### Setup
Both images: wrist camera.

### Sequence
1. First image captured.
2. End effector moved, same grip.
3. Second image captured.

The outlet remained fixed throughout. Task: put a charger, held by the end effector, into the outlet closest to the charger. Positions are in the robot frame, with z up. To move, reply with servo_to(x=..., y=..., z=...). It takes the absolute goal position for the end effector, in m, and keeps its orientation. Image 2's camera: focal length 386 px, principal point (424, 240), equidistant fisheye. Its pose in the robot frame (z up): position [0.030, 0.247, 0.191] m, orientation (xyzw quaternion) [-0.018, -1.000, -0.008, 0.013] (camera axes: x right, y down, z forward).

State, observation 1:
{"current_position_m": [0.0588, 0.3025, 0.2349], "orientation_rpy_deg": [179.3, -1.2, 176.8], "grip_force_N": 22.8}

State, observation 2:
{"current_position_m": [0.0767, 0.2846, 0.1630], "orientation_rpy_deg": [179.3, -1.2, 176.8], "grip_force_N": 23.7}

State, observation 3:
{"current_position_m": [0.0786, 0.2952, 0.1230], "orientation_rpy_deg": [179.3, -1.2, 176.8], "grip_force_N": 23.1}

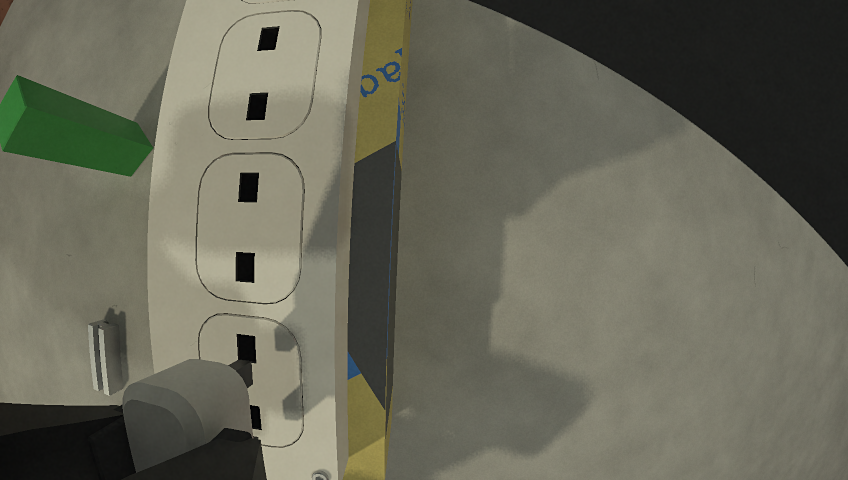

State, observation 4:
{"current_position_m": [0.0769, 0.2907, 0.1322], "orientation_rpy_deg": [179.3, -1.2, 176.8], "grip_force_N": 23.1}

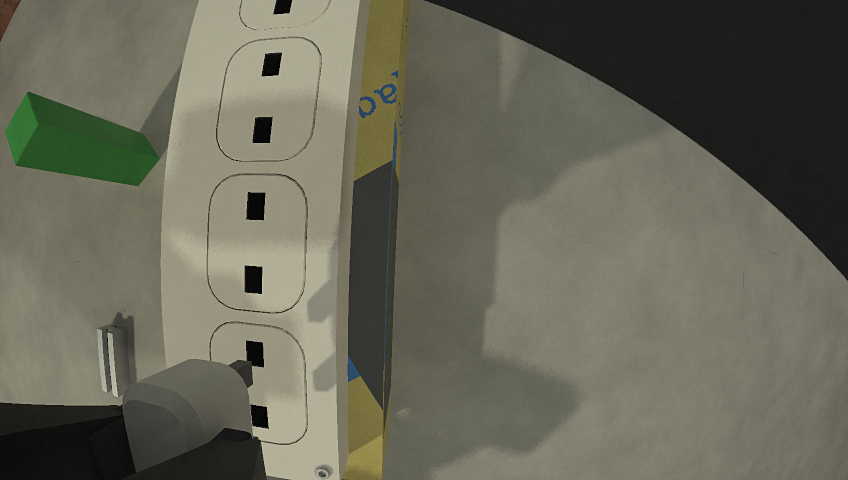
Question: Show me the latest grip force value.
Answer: 23.1 N
